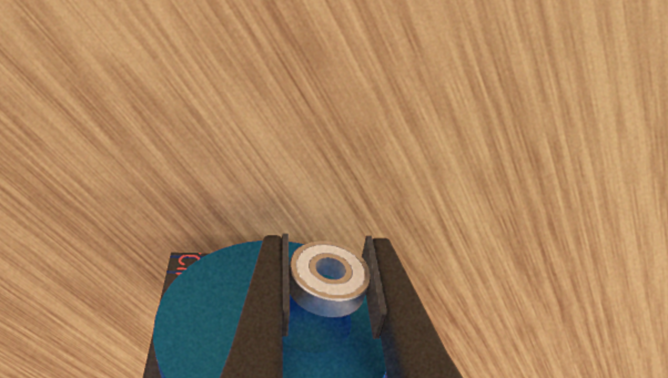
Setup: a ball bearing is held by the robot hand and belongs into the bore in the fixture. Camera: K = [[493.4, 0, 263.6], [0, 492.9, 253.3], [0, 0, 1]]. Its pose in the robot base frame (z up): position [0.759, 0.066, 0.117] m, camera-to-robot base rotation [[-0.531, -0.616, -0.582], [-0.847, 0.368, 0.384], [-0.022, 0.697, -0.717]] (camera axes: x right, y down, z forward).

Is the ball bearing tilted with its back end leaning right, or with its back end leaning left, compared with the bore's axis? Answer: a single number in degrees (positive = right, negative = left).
+6

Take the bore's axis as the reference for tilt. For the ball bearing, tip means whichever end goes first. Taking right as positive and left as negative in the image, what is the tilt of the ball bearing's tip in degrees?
-6°

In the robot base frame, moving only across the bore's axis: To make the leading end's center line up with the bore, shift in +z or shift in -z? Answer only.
+z

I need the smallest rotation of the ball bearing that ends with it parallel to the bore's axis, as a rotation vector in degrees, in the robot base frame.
[0, 0, 6]

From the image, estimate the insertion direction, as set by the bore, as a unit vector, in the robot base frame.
[-0.84, 0.54, 0.00]

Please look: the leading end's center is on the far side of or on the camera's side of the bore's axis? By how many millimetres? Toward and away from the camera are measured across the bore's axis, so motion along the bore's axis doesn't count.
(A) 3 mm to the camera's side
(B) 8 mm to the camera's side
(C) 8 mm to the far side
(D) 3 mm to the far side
D
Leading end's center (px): (325, 285)
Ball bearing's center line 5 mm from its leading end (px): (329, 272)
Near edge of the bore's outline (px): (307, 352)
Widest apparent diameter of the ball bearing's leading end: 80 px
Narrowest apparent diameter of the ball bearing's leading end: 57 px
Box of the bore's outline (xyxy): [272, 290, 351, 352]
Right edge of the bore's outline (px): (351, 326)
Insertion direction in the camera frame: [-0.01, 0.72, 0.70]
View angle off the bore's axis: 39°
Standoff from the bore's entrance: 11 mm
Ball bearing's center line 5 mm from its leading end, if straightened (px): (327, 272)
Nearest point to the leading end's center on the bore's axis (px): (315, 293)
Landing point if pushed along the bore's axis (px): (321, 311)
